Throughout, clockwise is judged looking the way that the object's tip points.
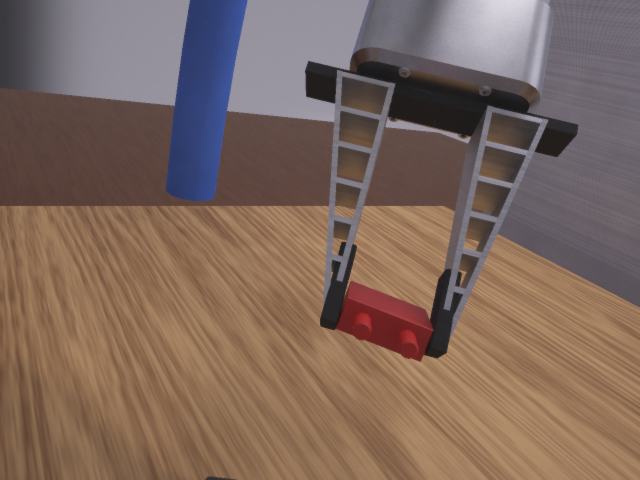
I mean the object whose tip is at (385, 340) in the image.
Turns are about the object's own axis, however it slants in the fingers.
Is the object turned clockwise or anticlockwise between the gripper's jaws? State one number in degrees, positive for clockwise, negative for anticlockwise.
-7

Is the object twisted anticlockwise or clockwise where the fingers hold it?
Anticlockwise
